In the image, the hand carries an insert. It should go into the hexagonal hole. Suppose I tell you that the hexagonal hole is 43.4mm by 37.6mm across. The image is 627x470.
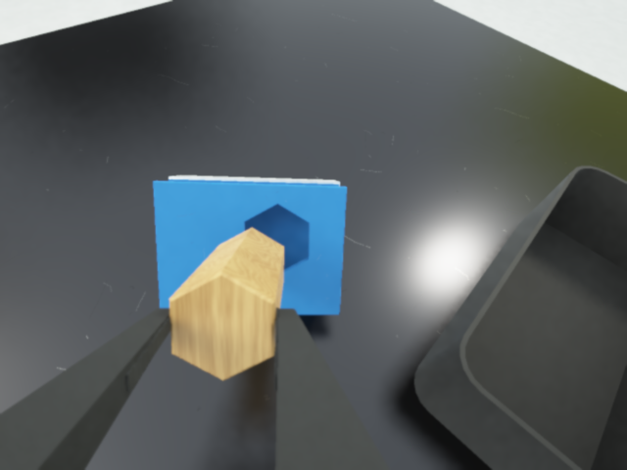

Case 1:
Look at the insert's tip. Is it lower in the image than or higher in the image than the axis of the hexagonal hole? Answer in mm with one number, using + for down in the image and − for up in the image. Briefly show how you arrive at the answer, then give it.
Tip at [252, 263], hexagonal hole at [276, 241]
Gap along the axis ≈ 22.2 mm
Pushed straight in, it lands at [255, 252]
Its miss has a component of 10.8 px down in the image
Scale that way ≈ 1.68 px/mm
Offset = 10.8 / 1.68 = 6.4 mm
Final answer: 6.4
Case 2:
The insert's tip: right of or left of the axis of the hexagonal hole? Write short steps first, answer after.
Tip at [252, 263], hexagonal hole at [276, 241]
Gap along the axis ≈ 22.2 mm
Pushed straight in, it lands at [255, 252]
Its miss has a component of 21.8 px left
Scale that way ≈ 1.74 px/mm
Offset = 21.8 / 1.74 = 12.5 mm
Final answer: left
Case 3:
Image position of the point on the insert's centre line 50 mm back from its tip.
[233, 303]
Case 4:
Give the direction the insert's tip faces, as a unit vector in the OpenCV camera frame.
[-0.02, -0.21, 0.98]
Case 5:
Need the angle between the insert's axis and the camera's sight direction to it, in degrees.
19°
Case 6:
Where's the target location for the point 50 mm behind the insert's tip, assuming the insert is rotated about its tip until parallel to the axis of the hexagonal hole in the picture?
[240, 301]
